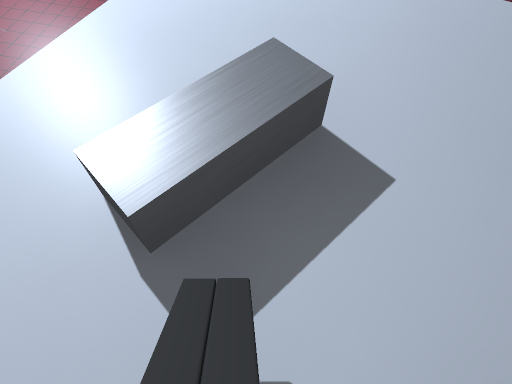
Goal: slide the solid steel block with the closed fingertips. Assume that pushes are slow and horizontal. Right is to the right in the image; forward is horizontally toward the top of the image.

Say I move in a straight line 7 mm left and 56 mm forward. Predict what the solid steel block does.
It slides, and turns clockwise by about 20° (seen from above).
